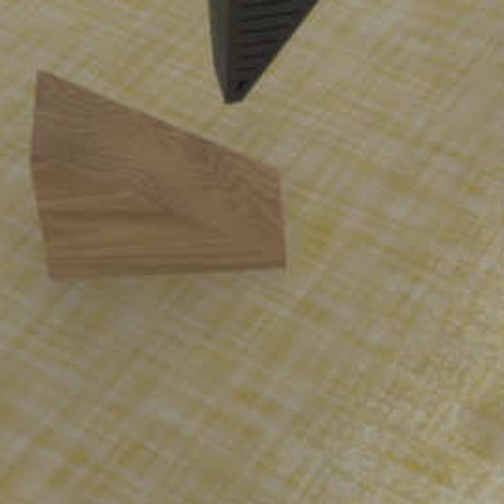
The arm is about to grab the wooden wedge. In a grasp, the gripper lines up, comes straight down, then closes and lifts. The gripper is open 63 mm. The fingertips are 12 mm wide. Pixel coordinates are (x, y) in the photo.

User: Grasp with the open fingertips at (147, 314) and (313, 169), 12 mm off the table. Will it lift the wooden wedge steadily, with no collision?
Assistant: No
